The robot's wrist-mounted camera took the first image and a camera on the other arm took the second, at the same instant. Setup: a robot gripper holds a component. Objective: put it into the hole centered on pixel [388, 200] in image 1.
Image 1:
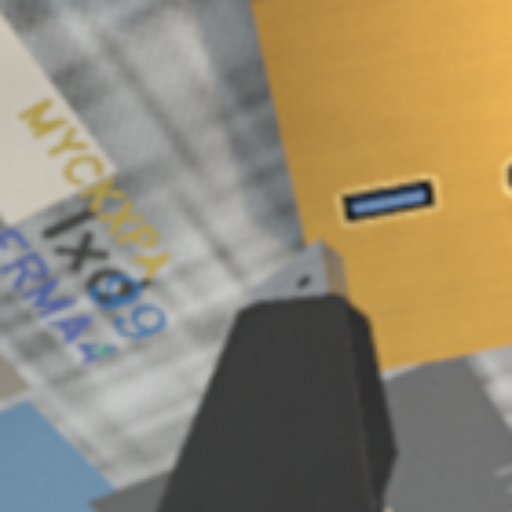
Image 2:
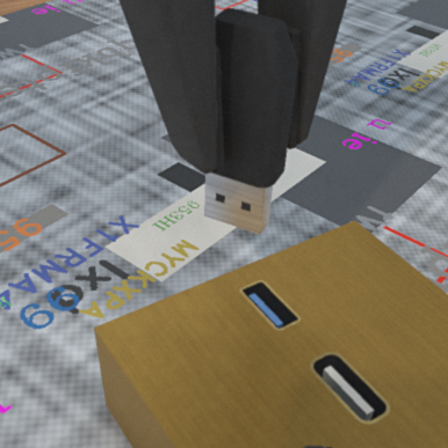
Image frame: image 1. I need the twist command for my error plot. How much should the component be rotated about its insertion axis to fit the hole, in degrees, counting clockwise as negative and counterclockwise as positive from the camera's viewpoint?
-31°
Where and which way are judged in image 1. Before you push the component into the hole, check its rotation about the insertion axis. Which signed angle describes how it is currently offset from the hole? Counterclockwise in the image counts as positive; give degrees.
+31°
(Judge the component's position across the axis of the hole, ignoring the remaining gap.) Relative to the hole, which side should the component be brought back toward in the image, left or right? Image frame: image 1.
Right
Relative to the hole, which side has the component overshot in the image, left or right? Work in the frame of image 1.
Left
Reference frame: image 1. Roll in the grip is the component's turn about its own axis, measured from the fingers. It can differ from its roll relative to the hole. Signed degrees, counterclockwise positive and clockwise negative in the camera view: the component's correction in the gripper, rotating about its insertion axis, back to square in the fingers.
-31°
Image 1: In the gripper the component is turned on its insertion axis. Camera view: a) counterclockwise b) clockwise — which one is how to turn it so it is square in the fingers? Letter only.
b
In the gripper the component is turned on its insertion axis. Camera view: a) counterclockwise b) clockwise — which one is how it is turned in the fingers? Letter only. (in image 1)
a
